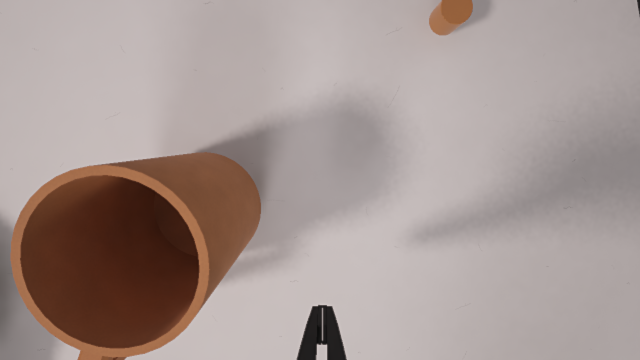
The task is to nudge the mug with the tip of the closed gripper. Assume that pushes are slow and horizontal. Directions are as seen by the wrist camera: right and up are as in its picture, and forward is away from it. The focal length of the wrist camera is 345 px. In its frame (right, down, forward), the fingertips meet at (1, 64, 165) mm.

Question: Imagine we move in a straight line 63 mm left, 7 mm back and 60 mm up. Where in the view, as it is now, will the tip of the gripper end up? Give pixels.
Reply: (185, 188)

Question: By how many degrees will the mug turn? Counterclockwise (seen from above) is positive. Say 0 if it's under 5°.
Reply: 42

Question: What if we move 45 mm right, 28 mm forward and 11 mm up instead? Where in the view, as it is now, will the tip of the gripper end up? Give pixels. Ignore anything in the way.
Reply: (402, 274)
